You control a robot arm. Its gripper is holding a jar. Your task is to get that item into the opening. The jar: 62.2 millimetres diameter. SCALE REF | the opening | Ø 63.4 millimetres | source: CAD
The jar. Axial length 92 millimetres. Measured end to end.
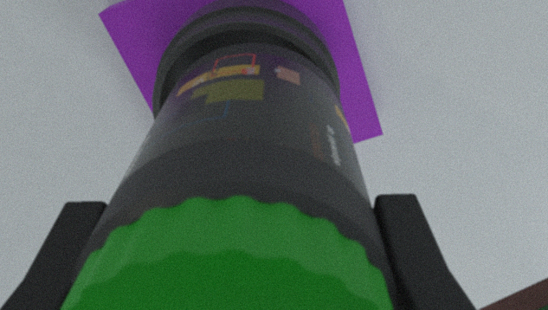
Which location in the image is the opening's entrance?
x=246, y=112

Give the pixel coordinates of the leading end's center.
x=255, y=126

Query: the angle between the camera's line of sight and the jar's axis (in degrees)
28

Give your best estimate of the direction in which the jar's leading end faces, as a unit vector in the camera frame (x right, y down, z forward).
[-0.01, -0.42, 0.91]

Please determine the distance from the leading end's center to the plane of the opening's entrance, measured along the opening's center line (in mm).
9

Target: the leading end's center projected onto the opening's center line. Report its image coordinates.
x=244, y=124

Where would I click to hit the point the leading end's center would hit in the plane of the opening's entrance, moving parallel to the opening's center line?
x=256, y=114

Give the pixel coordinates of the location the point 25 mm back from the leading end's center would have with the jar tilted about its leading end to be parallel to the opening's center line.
x=252, y=166

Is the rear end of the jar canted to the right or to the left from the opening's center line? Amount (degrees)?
1° left

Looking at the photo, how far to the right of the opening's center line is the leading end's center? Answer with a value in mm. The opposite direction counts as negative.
+4

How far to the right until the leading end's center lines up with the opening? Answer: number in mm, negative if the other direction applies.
-4

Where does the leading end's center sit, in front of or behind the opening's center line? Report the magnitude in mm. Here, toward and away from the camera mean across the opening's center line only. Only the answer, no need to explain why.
0 mm

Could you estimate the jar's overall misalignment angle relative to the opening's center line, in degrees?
1
